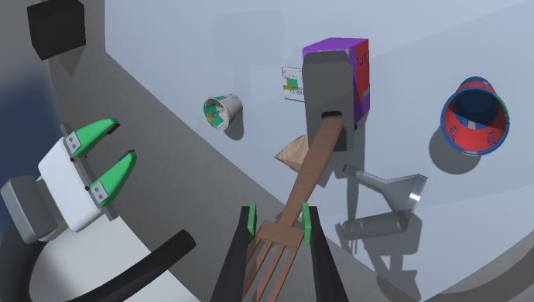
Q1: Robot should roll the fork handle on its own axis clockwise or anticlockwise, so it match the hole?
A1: anticlockwise

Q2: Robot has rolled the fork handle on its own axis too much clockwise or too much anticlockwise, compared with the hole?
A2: clockwise

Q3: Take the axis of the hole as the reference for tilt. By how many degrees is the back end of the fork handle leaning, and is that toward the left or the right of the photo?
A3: 13°, toward the left.

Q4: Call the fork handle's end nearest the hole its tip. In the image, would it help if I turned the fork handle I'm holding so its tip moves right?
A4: No

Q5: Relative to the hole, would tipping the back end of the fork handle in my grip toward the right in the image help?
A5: Yes

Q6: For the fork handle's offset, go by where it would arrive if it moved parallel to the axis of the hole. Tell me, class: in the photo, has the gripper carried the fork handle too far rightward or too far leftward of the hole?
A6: It has carried it too far rightward.

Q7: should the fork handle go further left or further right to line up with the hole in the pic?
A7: further left
